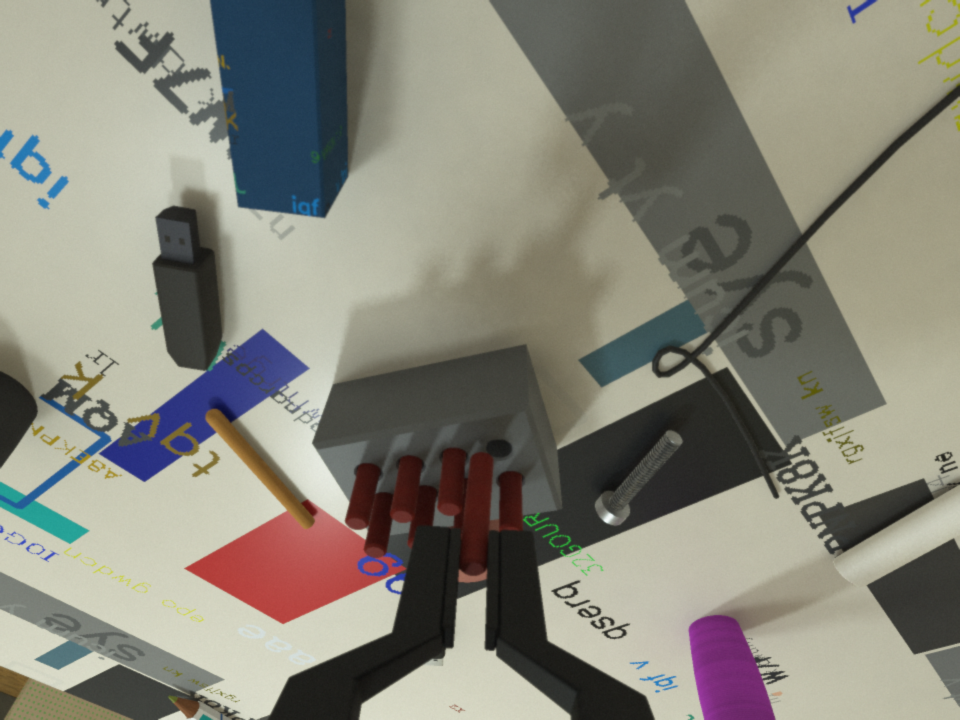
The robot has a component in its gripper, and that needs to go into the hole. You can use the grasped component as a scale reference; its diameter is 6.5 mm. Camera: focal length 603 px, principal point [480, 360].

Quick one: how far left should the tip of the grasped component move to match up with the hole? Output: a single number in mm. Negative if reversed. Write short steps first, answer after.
Tip at [482, 458], hole at [499, 450]
Gap along the axis ≈ 3.4 mm
Pushed straight in, it lands at [482, 449]
Its miss has a component of 16.7 px left
Scale that way ≈ 3.62 px/mm
Offset = 16.7 / 3.62 = 4.6 mm
So: -4.6

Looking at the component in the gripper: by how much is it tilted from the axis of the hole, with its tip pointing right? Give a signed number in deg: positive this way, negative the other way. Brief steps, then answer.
Tip at [482, 458]
30 mm back along its center line: [473, 552]
If it were straight, that would be at [477, 554]
The difference has a component of 3.9 px left
At about 4.31 px/mm, that's 3.9 / 4.31 = 0.9 mm
Its back end leans asin(0.9 / 30) = 2° that way, so its tip points right
So: 2

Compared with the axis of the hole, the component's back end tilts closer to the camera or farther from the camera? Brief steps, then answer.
If it were straight, the component would be seen about 47° from end-on
It's seen about 46° from end-on
Its back end leans 47 - 46 = 1° closer to the camera, so its tip points farther from the camera
So: Closer
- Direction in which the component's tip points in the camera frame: [0.07, -0.59, 0.81]
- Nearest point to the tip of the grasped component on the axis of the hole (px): [498, 459]
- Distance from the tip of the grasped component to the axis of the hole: 4.6 mm
